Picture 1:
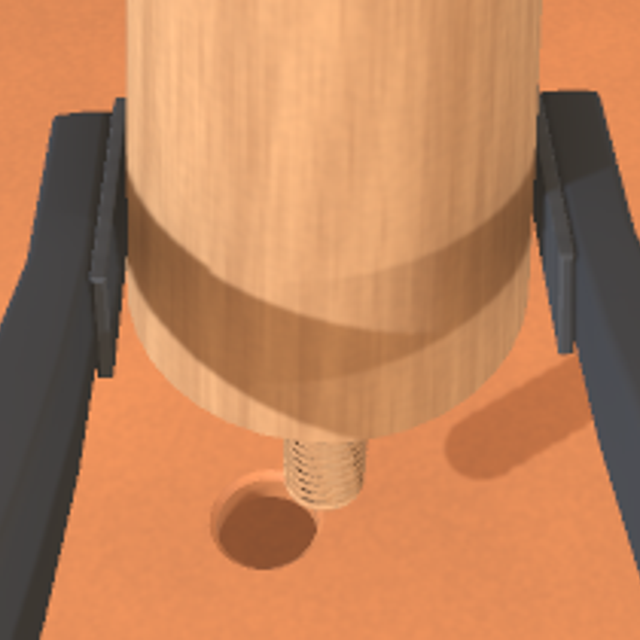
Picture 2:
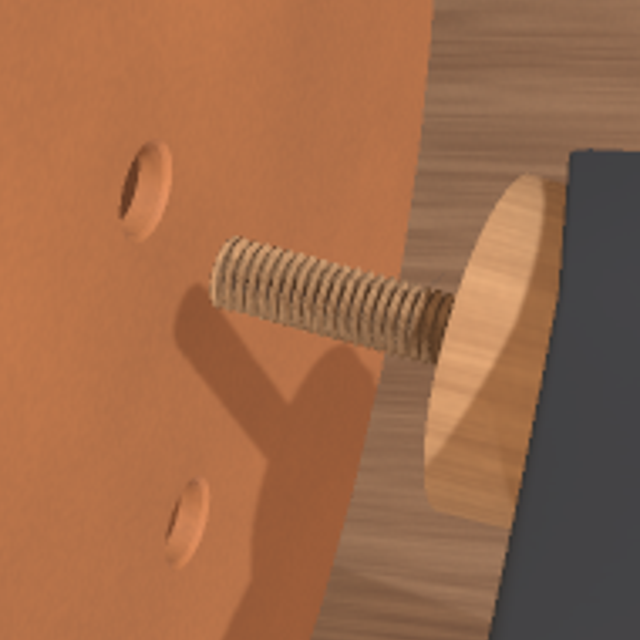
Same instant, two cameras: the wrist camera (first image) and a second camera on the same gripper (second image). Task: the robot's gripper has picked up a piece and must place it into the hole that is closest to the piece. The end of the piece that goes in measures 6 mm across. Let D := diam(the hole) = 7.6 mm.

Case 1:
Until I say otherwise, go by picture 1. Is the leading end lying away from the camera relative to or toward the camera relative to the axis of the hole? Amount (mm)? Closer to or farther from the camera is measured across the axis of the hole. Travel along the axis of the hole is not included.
2.2 mm toward

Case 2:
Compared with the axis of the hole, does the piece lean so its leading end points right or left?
Left

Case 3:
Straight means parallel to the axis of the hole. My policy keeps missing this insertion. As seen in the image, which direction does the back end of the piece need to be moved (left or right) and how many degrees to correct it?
Left, 2 degrees

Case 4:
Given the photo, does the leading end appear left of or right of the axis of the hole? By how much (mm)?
4.3 mm right

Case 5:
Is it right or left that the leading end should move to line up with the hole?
Left
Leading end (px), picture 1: [324, 477]
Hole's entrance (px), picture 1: [267, 518]
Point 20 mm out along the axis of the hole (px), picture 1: [255, 345]
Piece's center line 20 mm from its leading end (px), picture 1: [328, 294]
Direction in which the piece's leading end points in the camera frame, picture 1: [-0.04, 0.81, 0.59]
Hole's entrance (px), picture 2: [146, 191]
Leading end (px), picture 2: [224, 270]
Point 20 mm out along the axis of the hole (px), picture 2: [382, 245]
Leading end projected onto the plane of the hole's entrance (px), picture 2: [138, 250]
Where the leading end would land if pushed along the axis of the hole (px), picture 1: [327, 539]

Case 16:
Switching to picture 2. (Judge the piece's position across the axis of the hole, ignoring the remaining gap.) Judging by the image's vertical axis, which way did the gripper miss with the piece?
Down

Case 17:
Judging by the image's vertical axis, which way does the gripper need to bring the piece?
Up
